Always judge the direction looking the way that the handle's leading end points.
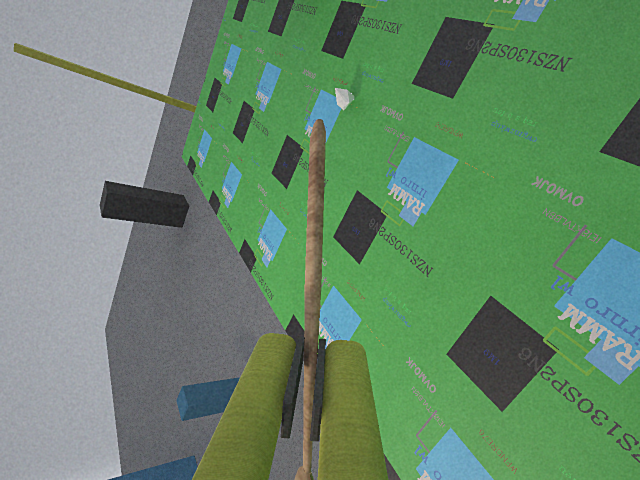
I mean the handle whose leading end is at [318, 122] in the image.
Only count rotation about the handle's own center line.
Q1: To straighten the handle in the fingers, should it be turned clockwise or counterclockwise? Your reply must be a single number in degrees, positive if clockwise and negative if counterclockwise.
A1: -19
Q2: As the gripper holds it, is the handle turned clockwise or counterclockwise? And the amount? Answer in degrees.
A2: clockwise, 19°
